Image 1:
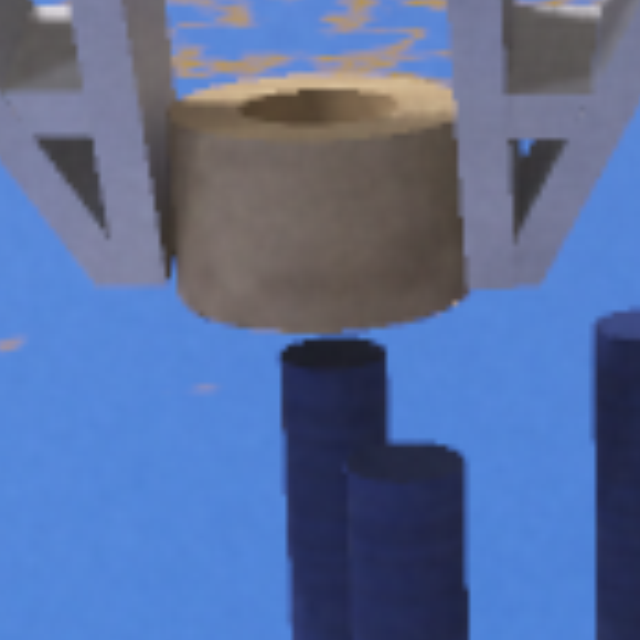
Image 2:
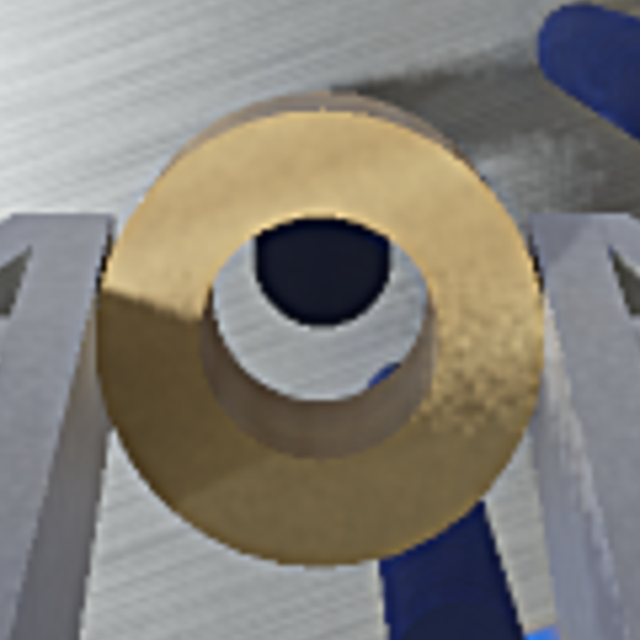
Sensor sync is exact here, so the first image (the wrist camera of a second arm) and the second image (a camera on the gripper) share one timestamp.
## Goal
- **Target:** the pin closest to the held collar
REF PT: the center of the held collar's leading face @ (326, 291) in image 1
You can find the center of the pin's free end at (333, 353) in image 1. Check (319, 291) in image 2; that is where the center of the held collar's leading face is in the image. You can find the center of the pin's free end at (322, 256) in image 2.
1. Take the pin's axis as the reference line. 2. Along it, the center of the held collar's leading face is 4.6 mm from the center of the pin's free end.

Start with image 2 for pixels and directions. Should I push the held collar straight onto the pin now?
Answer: Yes. It's lined up and straight, so guide it straight on.
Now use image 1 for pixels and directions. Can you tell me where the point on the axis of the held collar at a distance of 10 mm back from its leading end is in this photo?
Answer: (320, 143)
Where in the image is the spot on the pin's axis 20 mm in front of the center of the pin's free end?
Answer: (322, 58)
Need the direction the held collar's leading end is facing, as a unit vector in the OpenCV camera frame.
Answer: [0.00, 0.94, 0.33]
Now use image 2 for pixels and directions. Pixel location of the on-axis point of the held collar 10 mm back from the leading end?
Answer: (319, 327)
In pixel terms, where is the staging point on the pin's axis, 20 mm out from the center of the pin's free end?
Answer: (325, 329)
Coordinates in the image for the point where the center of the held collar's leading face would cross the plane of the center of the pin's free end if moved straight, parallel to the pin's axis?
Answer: (319, 276)
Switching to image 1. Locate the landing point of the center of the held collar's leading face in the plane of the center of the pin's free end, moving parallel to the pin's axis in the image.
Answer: (329, 357)
